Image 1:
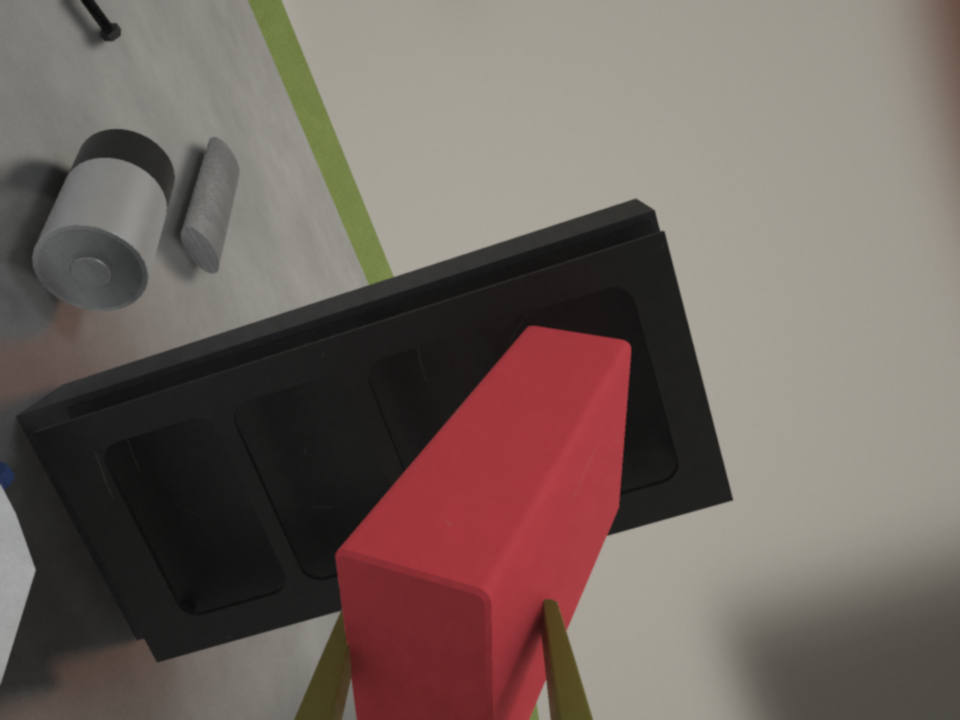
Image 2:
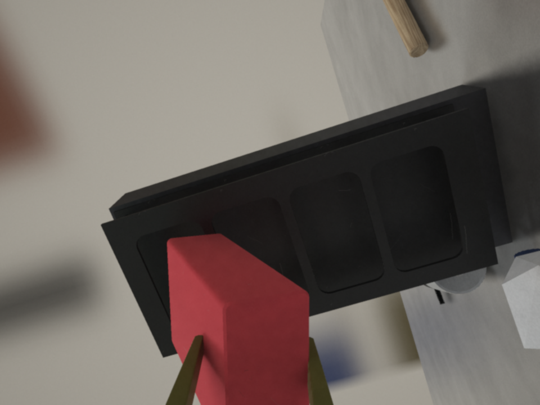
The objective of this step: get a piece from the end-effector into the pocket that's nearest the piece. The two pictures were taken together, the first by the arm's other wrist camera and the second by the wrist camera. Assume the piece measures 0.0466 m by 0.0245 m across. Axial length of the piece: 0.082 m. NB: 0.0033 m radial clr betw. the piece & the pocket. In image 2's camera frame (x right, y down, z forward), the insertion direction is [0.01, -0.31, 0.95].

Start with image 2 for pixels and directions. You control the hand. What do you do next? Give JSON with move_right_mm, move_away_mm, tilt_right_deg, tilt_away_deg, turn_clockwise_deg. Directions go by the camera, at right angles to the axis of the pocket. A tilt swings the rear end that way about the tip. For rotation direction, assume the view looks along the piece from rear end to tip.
{"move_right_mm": -5.4, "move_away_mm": 3.3, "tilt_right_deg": -18, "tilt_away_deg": 17, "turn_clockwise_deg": -19}
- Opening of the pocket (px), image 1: [595, 401]
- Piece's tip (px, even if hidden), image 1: [573, 421]
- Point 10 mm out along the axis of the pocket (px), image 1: [601, 416]
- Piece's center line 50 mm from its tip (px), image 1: [495, 554]
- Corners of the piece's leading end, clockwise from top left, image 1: [528, 326], [629, 342], [616, 509], [526, 488]
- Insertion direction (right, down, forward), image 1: [0.01, -0.31, 0.95]
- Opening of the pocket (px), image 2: [187, 280]
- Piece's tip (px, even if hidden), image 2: [197, 288]
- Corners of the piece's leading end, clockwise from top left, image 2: [168, 239], [221, 234], [224, 332], [173, 342]
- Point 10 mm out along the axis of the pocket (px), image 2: [183, 291]
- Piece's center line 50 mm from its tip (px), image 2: [232, 333]
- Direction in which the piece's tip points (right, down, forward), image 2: [-0.38, -0.13, 0.92]
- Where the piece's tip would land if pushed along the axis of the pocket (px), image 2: [200, 277]
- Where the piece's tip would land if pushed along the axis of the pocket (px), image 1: [569, 406]
